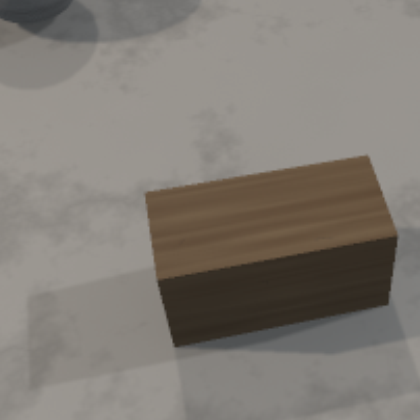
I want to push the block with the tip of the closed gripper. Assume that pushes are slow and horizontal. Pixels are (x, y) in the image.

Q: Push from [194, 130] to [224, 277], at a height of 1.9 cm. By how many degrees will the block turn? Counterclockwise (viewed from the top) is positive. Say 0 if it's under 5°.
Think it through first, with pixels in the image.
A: In the image, it goes mostly down.
The center of mass is at [271, 251]. Projected to the push's height, it's at [270, 235].
The push's line passes left of the center of mass.
Pushing down, left of the center of mass, turns it counterclockwise.
Answer: 56
